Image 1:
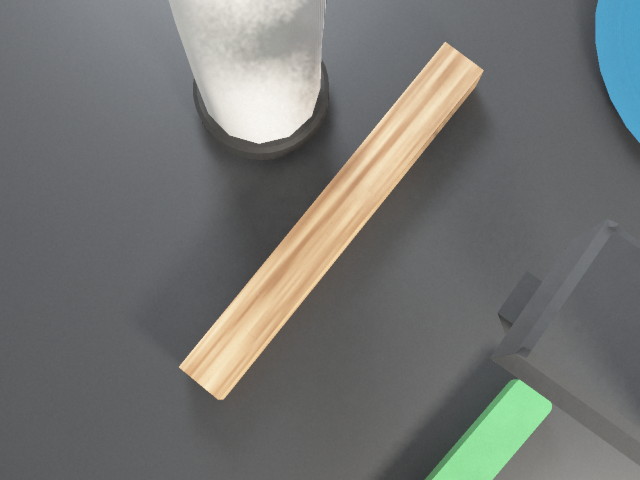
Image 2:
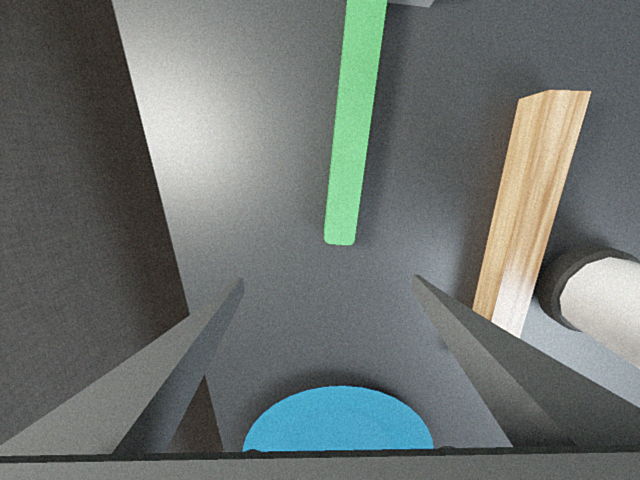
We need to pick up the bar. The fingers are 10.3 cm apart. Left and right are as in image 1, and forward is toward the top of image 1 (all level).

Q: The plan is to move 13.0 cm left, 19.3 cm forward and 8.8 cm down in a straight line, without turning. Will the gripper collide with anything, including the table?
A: Yes
